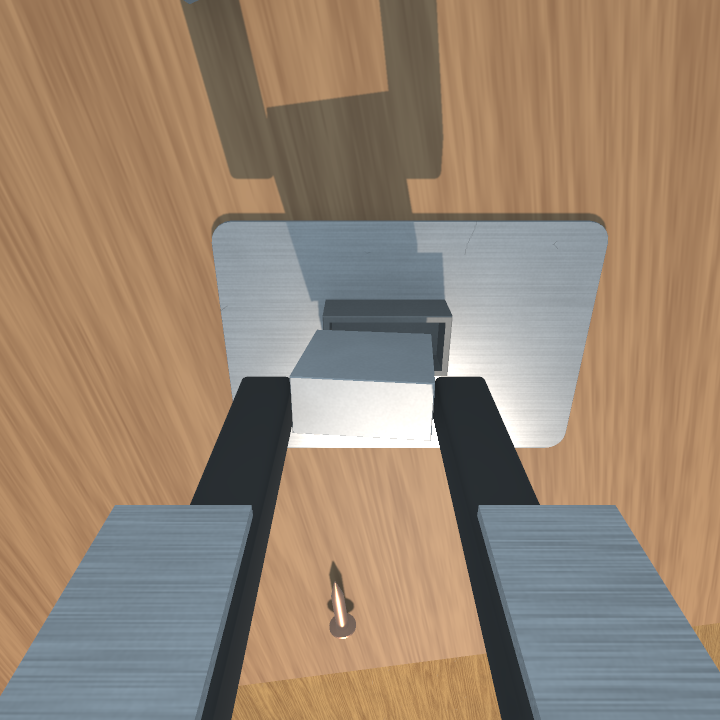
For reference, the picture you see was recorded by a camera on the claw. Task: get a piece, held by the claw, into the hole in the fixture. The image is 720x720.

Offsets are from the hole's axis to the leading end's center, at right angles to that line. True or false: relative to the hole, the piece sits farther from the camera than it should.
True
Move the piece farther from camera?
No
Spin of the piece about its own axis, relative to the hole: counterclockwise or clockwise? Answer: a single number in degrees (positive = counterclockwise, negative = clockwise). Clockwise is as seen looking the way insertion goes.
0
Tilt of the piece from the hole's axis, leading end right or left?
right
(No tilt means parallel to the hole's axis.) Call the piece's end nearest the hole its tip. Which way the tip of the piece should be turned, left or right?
It should be turned to the left.
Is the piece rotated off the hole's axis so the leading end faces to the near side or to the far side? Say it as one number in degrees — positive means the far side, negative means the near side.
5
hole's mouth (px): (386, 347)
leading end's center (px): (373, 355)
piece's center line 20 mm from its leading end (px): (367, 381)
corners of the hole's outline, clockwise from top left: (329, 322), (445, 322), (441, 371), (330, 371)
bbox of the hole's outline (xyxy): [329, 322, 445, 371]
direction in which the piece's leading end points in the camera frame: [0.11, -0.37, 0.92]
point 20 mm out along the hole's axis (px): (390, 376)
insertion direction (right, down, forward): [0.00, -0.44, 0.90]
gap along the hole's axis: 3.9 mm
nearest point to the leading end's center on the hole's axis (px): (387, 352)
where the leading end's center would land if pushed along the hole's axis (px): (372, 350)
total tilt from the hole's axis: 7°
